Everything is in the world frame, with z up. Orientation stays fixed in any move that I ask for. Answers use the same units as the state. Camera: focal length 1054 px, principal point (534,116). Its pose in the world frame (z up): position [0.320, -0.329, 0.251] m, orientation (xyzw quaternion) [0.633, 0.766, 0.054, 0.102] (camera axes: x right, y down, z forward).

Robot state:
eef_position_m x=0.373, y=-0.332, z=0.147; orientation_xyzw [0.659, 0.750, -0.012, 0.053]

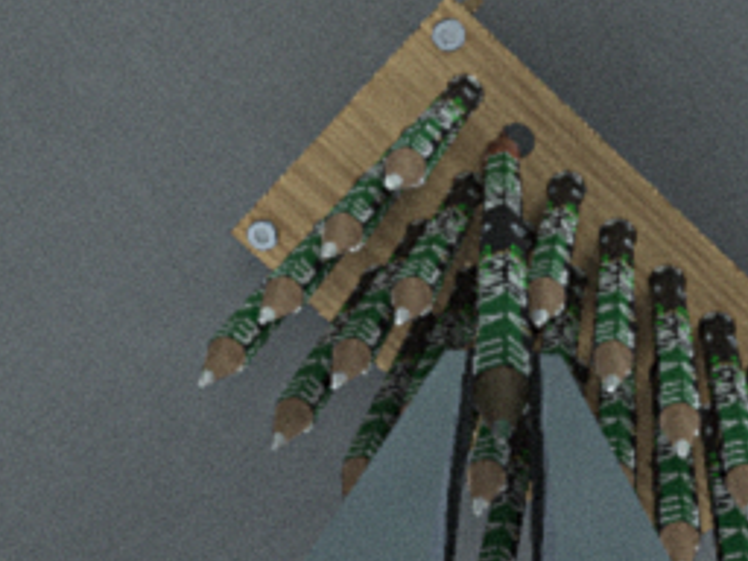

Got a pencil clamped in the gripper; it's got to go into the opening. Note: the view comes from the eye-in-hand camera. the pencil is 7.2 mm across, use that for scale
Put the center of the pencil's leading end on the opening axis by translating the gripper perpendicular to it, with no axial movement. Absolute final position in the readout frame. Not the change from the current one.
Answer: x=0.371, y=-0.330, z=0.147

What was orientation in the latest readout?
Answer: [0.659, 0.750, -0.012, 0.053]

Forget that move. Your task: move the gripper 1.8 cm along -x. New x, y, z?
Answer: x=0.355, y=-0.332, z=0.147
